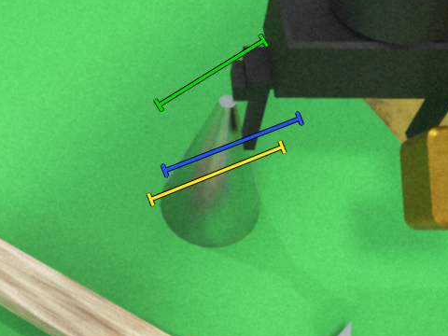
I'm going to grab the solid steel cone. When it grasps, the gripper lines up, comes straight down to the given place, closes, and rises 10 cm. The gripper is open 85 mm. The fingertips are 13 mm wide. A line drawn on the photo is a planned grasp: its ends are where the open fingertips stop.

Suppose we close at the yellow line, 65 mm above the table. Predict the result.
A finger catches its edge, and pushes it aside.
